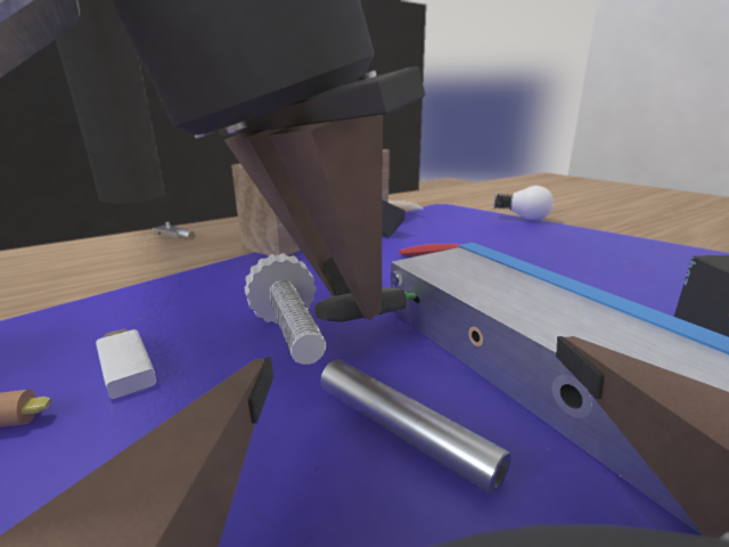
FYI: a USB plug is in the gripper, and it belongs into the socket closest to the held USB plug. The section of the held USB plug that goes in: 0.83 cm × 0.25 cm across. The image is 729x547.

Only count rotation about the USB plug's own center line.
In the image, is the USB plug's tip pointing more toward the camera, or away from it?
away

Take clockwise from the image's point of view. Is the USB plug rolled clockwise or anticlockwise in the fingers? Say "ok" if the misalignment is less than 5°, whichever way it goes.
anticlockwise
